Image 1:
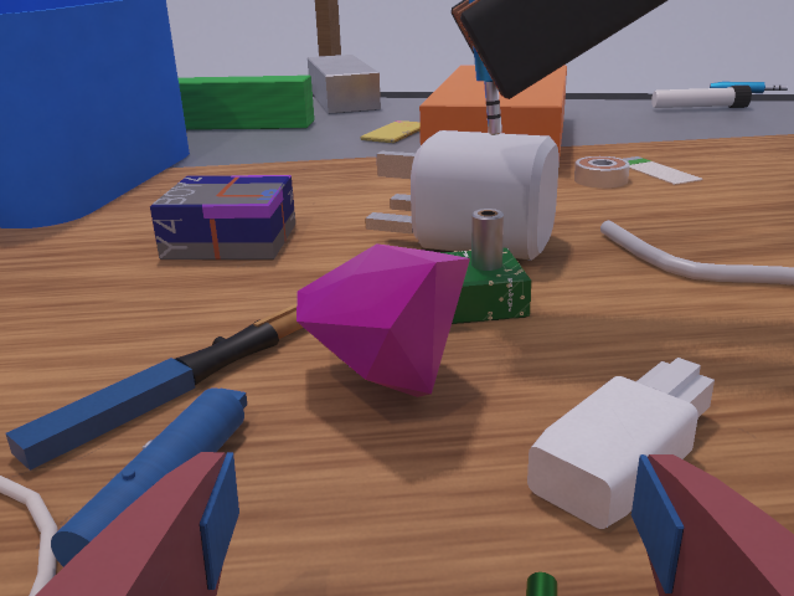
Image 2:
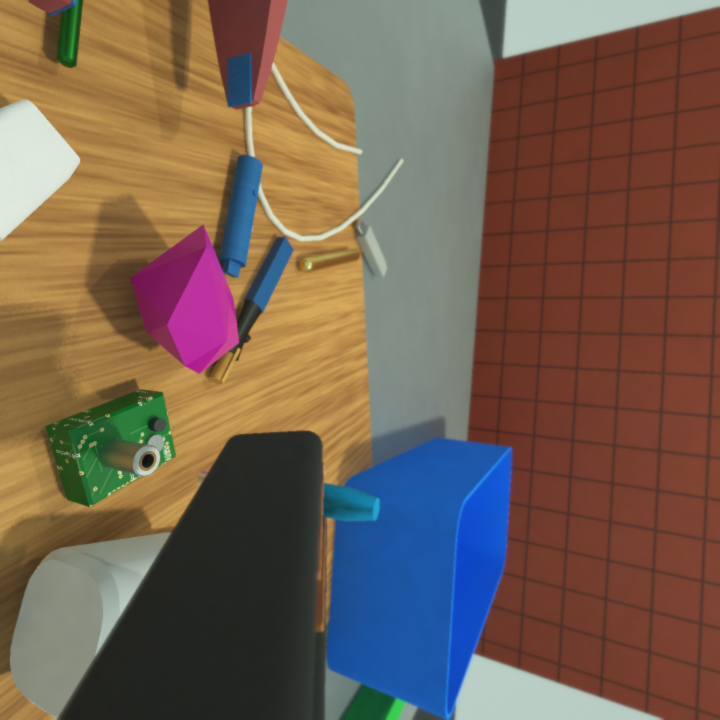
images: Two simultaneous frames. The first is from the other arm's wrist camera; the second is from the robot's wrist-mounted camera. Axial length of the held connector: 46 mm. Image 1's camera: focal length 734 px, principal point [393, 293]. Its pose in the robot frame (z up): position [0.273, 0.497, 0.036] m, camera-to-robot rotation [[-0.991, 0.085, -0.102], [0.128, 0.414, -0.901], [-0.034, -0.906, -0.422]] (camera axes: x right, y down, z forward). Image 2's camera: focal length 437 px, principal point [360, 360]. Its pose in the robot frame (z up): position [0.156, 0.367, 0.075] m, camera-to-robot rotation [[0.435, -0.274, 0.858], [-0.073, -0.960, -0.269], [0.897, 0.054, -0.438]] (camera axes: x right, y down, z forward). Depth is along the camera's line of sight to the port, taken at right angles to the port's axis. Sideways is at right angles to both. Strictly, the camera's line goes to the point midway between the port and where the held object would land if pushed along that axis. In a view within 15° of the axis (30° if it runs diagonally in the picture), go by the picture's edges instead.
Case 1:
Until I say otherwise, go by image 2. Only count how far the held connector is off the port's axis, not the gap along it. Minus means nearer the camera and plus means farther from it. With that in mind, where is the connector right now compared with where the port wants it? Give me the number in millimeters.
-1 mm
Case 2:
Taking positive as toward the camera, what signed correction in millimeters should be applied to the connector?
-1 mm
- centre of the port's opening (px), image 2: [147, 460]
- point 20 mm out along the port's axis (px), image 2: [201, 473]
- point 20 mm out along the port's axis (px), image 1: [489, 139]
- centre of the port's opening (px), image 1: [487, 213]
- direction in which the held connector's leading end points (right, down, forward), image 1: [0.14, 0.90, 0.40]
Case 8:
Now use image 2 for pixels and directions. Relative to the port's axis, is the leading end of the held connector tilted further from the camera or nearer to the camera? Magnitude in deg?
6° nearer
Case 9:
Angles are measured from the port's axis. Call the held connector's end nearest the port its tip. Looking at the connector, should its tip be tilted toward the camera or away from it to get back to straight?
away
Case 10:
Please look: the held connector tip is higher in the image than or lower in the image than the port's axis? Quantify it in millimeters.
1 mm lower
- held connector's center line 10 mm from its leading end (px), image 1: [492, 94]
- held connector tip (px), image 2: [200, 477]
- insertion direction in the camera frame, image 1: [0.03, 0.91, 0.42]
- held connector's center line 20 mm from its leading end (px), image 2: [269, 490]
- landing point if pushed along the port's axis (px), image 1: [493, 212]
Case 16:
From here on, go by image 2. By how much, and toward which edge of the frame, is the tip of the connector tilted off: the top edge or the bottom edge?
2° toward the bottom edge
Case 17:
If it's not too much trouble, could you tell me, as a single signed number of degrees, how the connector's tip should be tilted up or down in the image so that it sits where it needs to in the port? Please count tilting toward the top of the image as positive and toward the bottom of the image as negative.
+2°
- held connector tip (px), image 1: [495, 134]
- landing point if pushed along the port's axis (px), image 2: [143, 464]
